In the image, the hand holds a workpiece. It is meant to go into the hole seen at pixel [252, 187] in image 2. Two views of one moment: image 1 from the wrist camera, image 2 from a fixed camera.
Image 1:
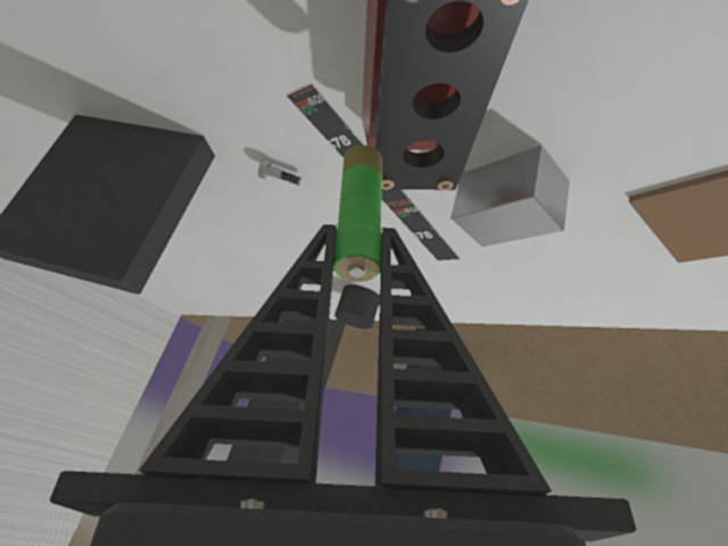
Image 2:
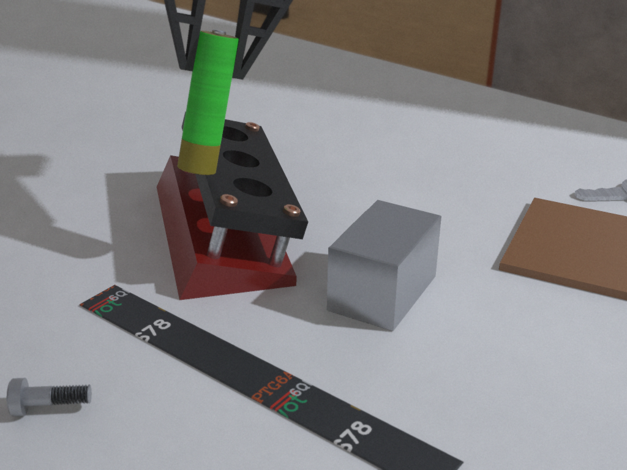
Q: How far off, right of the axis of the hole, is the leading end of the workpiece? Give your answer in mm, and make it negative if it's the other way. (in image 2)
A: -21.9

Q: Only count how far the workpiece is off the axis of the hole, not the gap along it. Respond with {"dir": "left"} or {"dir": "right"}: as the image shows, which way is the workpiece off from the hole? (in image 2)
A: {"dir": "left"}

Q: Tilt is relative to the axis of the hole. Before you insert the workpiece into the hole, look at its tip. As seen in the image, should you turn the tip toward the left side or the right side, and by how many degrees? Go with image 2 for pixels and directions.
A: The left side, 5.3 degrees

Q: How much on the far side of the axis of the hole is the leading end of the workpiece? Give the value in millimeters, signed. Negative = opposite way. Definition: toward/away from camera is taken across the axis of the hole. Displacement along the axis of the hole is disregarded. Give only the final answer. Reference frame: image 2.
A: -5.8

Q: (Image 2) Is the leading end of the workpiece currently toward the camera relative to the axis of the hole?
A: yes

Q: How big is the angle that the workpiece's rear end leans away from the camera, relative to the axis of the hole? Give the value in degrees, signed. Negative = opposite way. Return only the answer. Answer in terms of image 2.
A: +10.3

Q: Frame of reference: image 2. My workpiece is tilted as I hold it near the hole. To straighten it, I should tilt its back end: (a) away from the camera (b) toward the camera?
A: b

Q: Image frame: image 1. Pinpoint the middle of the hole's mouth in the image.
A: (423, 154)

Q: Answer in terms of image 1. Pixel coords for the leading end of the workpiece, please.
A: (362, 159)

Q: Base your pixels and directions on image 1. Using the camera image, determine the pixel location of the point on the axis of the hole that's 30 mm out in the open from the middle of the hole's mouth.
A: (428, 224)

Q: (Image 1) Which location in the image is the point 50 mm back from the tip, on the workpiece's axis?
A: (356, 269)

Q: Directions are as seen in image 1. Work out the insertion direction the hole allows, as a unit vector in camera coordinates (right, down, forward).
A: [0.00, -0.91, 0.42]

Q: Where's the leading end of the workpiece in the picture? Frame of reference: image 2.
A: (196, 170)

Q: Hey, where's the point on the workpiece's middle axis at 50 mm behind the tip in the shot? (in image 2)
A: (218, 34)

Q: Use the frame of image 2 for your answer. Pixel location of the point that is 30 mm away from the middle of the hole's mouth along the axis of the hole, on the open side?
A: (273, 114)

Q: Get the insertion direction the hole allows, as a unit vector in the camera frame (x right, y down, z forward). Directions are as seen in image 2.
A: [-0.29, 0.86, 0.42]

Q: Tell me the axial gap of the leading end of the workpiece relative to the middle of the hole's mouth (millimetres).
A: 2.9 mm

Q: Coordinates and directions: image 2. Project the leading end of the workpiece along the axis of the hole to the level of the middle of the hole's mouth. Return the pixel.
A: (194, 177)

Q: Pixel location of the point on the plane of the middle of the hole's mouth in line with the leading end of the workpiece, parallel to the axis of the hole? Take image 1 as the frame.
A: (362, 153)

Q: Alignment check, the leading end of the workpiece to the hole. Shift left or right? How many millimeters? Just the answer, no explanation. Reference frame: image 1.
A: right, 22.5 mm

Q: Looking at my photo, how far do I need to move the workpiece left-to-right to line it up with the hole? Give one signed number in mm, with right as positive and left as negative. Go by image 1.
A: +22.5 mm

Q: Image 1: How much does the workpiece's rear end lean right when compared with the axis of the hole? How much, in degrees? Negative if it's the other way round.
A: -1.1

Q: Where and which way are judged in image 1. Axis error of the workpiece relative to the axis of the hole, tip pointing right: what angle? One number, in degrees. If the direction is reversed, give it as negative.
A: +1.1

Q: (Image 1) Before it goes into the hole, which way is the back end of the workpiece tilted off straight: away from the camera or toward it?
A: The back end is tilted 11.5° toward the camera.

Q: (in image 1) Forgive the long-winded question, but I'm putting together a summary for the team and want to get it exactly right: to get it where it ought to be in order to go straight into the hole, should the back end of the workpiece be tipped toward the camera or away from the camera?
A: Away
